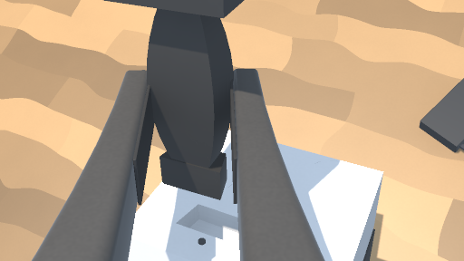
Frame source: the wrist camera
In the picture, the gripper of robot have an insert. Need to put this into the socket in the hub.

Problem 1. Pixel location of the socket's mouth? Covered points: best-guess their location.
(214, 222)
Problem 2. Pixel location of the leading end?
(197, 183)
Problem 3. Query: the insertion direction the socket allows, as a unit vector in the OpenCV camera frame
[0.02, 0.86, 0.51]
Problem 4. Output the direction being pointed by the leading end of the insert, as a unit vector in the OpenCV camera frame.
[0.04, 0.88, 0.48]
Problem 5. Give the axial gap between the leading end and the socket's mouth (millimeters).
12 mm
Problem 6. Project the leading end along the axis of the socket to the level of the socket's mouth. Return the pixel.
(199, 216)
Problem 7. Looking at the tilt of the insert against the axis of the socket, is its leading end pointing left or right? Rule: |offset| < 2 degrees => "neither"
neither
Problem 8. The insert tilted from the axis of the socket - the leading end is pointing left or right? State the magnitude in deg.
Right, 1 degree
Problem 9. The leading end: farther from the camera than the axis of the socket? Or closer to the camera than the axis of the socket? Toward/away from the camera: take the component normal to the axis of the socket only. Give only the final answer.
Farther
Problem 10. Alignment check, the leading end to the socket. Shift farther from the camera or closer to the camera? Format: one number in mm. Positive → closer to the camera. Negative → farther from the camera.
2
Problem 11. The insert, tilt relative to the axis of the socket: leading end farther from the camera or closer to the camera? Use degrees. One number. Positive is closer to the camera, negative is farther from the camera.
2
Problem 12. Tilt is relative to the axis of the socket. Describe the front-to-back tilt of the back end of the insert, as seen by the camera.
Leaning away from the camera
